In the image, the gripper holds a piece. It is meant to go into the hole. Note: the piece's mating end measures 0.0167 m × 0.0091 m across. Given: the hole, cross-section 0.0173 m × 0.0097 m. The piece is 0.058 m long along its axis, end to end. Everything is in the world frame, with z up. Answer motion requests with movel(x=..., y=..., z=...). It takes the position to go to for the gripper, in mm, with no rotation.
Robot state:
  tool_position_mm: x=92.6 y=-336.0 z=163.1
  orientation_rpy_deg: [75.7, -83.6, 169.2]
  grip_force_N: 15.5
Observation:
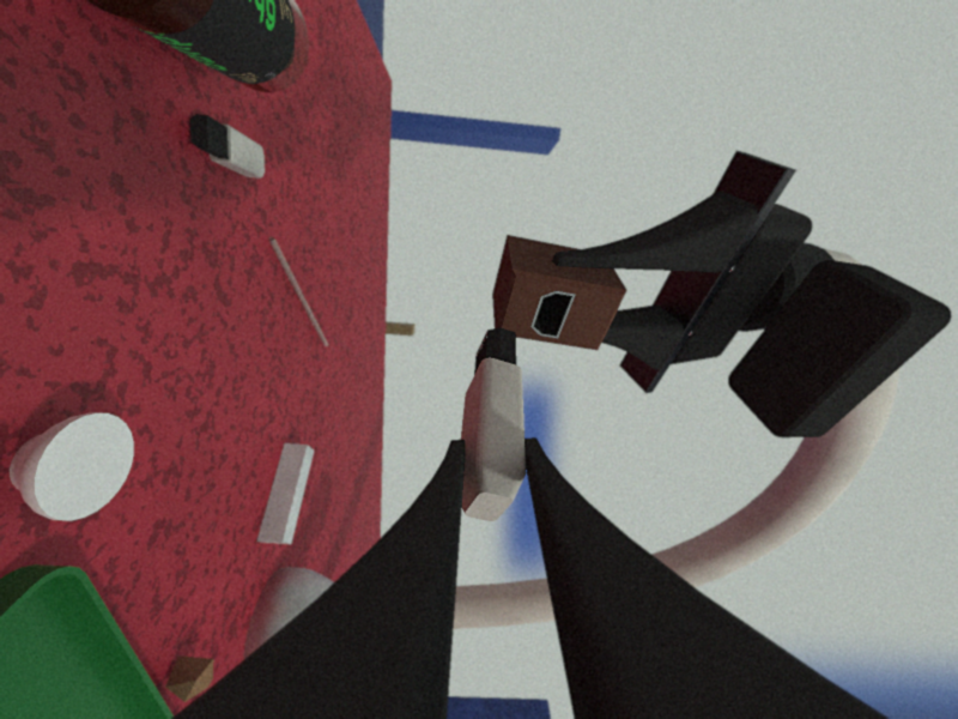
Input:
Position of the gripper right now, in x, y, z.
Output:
x=92.6 y=-336.0 z=163.1
